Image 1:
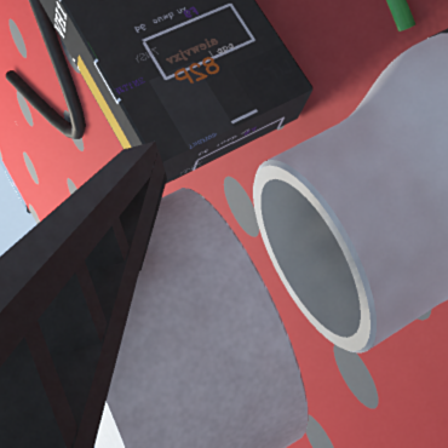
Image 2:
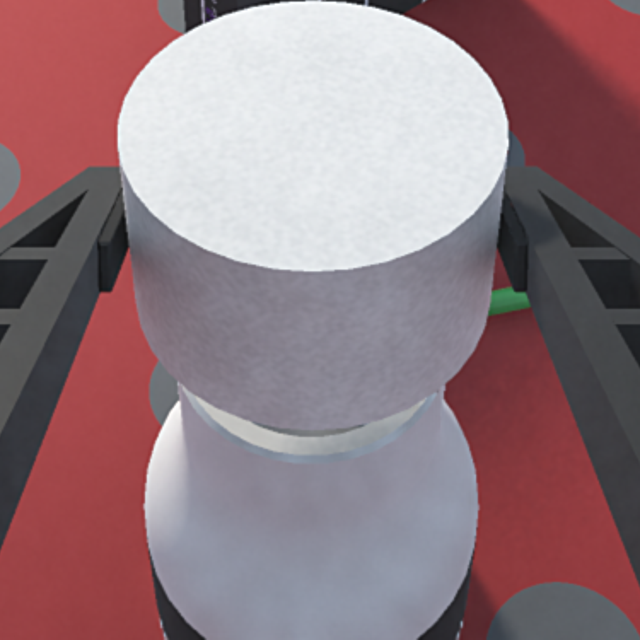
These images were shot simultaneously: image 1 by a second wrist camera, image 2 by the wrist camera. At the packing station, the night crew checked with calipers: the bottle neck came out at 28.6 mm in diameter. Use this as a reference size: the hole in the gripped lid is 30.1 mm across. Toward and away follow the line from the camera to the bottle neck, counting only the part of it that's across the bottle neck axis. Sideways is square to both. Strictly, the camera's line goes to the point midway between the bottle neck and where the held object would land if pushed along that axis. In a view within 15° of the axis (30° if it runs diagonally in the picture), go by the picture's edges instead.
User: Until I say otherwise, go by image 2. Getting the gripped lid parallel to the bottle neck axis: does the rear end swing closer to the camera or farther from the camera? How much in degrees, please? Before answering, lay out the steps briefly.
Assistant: If it were straight, the gripped lid would be seen about 38° from end-on
It's seen about 41° from end-on
Its rear end leans 41 - 38 = 3° farther from the camera, so its leading end points closer to the camera
=> 3° closer

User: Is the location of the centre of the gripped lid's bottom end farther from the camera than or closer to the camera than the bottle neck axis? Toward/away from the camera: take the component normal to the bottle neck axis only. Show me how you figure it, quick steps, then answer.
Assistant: Image 2: leading end at x=312, y=280, bottle neck at x=311, y=336
Image 1: leading end at x=237, y=310, bottle neck at x=307, y=257
Let g be the gap along the axis, d the offset away from image 2's camera, and s the offset to the right in image 2
s ≈ 0.2 mm
In image 2 it looks 5.3 mm out along the axis: 0.58 g + 0.81 d = 5.3
In image 1 it looks 11.1 mm out along the axis: 0.93 g + 0.31 d - 0.19 s = 11.1
Solving: g = 12.9 mm, d = -2.7 mm
=> Closer

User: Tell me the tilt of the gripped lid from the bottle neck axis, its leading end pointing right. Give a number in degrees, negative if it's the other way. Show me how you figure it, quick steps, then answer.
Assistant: Leading end at x=312, y=280
20 mm back along its center line: x=312, y=130
If it were straight, that would be at x=312, y=138
The difference has a component of 0.0 px left
At about 11.36 px/mm, that's 0.0 / 11.36 = 0.0 mm
Its rear end leans asin(0.0 / 20) = 0° that way
=> 0
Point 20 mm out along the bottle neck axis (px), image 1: x=180, y=331
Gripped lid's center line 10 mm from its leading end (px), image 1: x=167, y=348
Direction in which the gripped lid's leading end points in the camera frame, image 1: [0.84, -0.34, 0.42]
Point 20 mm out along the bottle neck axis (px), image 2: x=311, y=211
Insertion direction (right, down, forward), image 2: [0.00, 0.76, 0.65]
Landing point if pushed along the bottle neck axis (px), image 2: x=312, y=358
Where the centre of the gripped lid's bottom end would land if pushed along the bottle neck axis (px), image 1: x=318, y=262
